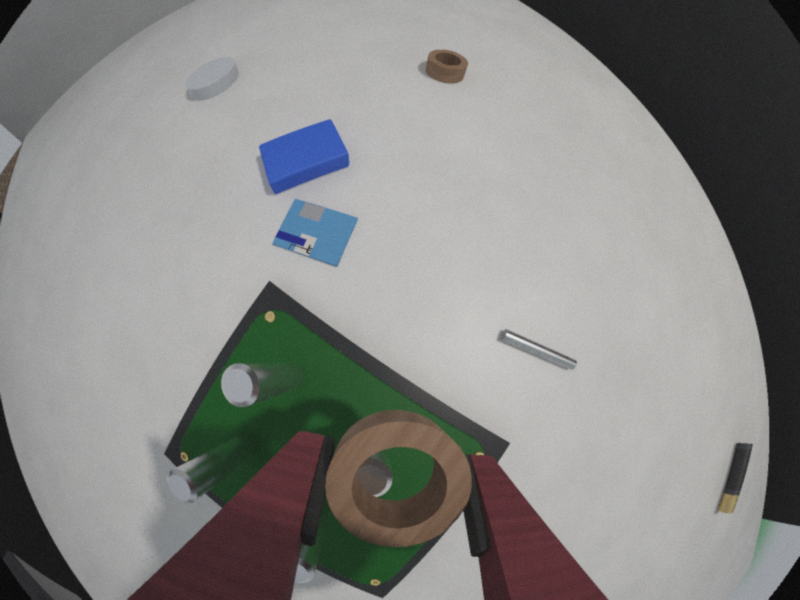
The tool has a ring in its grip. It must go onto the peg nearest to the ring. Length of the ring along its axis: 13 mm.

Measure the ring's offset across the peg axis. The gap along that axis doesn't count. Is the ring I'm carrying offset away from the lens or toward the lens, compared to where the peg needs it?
It's offset toward the lens.
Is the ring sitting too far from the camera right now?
No
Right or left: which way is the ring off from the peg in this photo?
It's off to the right.
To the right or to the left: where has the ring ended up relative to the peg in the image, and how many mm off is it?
To the right, 5.8 mm
